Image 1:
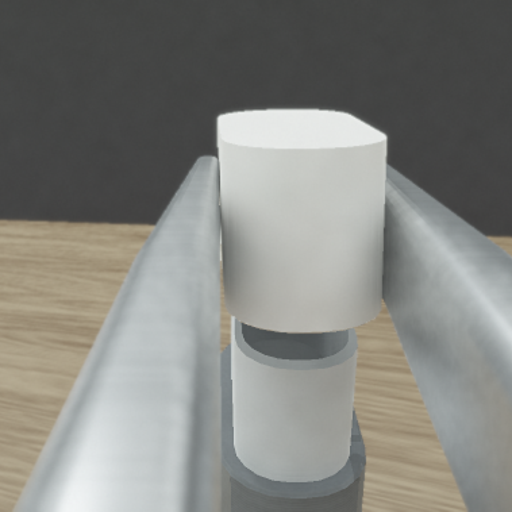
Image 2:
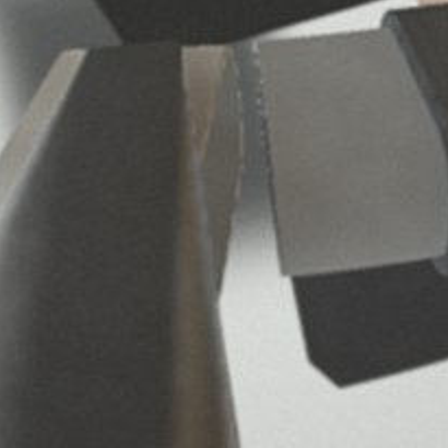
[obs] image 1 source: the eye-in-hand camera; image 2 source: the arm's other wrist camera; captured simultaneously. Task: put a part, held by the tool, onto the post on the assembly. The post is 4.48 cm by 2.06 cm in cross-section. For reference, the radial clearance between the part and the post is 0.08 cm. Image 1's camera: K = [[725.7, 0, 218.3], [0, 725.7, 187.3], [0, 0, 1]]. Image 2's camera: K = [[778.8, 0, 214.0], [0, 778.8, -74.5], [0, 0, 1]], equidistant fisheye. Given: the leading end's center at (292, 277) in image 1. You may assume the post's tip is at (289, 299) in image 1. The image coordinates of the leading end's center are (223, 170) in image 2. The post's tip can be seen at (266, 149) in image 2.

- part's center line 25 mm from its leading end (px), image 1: (292, 137)
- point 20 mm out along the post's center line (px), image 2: (134, 160)
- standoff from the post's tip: 7 mm
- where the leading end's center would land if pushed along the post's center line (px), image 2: (268, 165)
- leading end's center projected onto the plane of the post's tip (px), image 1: (291, 310)
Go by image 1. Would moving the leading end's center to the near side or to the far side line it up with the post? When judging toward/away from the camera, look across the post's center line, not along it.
far side
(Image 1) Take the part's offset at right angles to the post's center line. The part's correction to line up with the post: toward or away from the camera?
Away
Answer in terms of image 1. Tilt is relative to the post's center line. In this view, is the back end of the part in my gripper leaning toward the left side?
Yes
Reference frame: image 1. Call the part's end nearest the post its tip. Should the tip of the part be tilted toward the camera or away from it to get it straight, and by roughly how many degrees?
Away from the camera, 8°
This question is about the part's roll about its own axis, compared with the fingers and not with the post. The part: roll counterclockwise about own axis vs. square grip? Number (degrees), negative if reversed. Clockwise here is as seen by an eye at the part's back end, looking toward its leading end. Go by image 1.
1
